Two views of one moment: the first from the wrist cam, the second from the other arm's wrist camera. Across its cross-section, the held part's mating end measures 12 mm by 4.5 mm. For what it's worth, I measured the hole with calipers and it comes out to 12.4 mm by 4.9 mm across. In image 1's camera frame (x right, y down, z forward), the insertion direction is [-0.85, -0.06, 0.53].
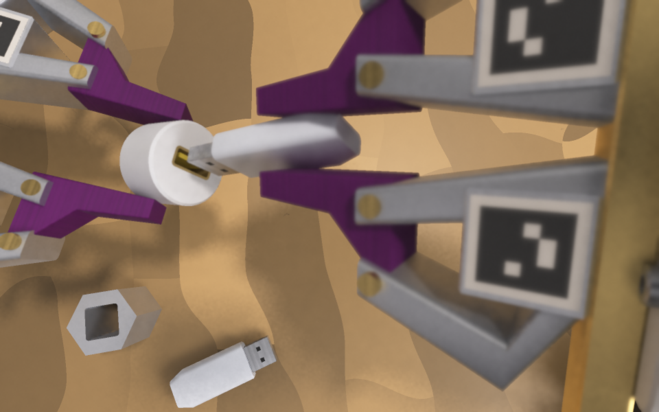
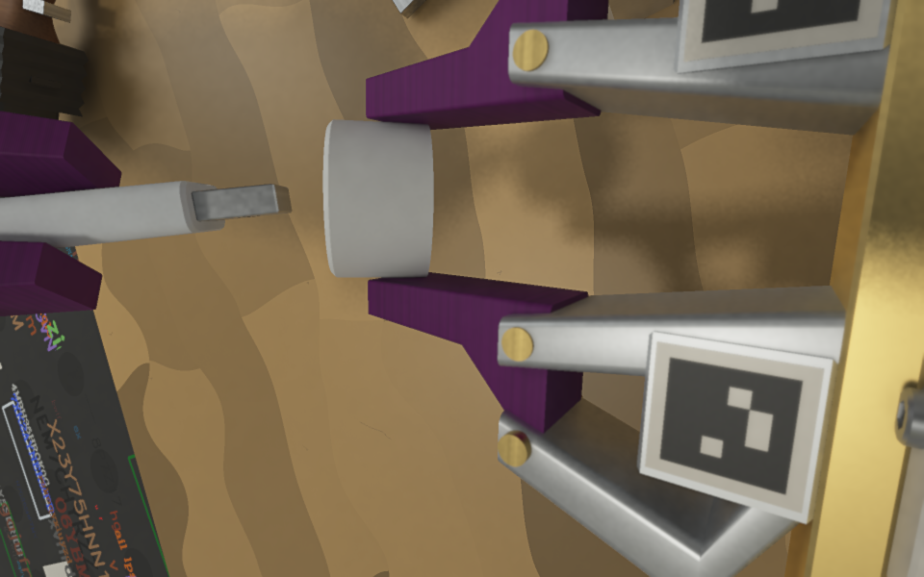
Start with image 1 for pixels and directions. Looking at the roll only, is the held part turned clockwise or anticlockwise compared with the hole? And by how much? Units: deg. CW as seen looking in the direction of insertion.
Anticlockwise, 1.1°
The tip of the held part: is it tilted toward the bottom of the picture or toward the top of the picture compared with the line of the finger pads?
Down
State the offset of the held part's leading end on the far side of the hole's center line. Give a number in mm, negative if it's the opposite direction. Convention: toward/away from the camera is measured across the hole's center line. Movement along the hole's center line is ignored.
-2
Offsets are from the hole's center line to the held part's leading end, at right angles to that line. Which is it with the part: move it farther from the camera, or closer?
Move it farther from the camera, 2 mm.
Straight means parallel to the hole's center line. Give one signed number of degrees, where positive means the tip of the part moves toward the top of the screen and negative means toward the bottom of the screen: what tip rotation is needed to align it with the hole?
6.9
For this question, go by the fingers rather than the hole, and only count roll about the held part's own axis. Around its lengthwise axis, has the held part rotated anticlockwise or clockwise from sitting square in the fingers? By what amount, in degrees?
Clockwise, 24.9°
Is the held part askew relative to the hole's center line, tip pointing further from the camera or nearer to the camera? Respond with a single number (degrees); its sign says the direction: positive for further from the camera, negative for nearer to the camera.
-2.9
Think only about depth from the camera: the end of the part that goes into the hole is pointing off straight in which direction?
Toward the camera
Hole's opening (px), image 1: (193, 163)
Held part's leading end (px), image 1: (204, 162)
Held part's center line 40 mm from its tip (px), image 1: (321, 140)
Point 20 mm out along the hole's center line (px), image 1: (239, 163)
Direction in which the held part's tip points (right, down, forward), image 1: [-0.87, 0.06, 0.50]
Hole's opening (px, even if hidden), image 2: (332, 202)
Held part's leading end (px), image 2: (283, 199)
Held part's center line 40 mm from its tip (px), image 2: (15, 227)
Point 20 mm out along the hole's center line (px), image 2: (206, 199)
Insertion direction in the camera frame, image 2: [0.99, -0.01, 0.16]
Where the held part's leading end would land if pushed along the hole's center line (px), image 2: (331, 200)
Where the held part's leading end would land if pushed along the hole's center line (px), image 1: (188, 162)
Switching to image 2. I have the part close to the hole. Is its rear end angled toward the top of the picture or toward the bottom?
Bottom
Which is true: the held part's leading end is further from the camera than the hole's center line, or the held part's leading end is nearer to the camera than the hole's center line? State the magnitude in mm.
Nearer, 2 mm
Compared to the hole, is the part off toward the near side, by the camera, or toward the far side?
Toward the near side, 2 mm.
